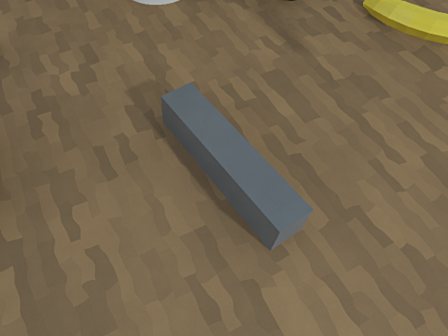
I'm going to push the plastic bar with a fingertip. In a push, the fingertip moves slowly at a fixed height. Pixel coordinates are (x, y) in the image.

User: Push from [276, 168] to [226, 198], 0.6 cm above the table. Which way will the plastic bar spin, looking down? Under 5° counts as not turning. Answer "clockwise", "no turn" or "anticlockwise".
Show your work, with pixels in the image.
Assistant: In the image, it goes mostly left.
The center of mass is at [227, 159]. Projected to the push's height, it's at [225, 166].
The push's line passes below the center of mass.
Pushing left, below the center of mass, turns it clockwise.
Answer: clockwise
